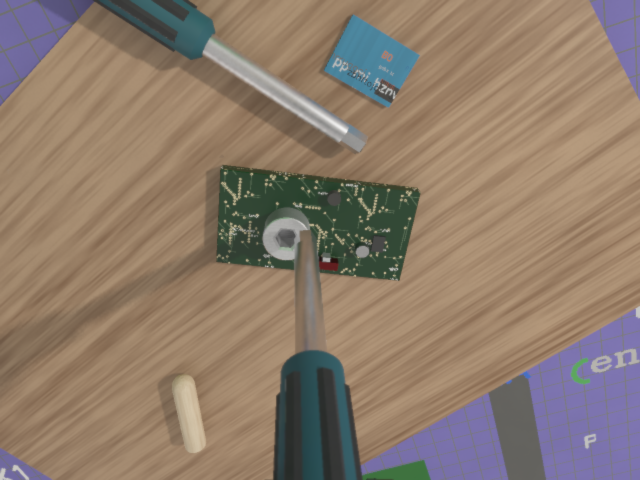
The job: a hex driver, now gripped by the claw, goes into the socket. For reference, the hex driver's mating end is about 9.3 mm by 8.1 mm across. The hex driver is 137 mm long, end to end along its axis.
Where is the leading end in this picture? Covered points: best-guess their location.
(305, 238)
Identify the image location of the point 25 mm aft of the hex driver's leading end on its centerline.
(307, 270)
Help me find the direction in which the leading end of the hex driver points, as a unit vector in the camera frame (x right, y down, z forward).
[-0.04, -0.48, 0.88]
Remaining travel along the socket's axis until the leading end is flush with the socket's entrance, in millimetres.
10.5 mm
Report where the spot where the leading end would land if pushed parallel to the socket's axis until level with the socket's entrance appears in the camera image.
(305, 227)
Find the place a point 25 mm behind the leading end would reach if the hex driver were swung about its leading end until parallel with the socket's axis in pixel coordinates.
(305, 267)
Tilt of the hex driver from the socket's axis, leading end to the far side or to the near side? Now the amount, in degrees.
near side, 3°
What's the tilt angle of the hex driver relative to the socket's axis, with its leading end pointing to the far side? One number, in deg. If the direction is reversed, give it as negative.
-3
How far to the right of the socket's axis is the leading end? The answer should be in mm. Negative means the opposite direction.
+8.1
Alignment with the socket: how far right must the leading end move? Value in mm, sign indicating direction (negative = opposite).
-8.1
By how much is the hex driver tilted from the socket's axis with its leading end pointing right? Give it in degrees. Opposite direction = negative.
-1
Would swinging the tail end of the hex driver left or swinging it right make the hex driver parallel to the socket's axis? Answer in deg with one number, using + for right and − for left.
-1
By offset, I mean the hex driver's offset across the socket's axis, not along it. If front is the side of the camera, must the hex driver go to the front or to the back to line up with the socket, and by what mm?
To the back, 6.3 mm.
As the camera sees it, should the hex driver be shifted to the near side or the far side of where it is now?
the far side
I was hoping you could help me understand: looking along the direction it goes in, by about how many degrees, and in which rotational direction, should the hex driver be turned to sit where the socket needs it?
8° clockwise
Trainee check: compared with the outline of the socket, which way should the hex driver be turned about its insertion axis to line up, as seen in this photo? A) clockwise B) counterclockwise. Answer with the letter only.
A
